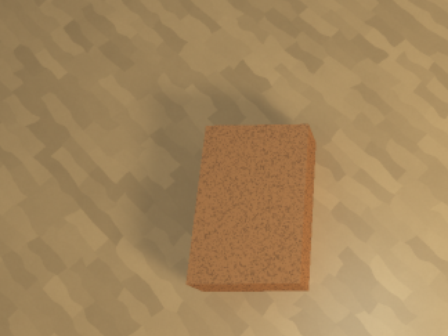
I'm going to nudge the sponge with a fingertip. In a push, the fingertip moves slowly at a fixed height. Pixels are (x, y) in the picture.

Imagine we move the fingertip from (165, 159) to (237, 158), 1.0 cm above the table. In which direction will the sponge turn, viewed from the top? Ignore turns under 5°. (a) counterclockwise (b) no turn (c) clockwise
c
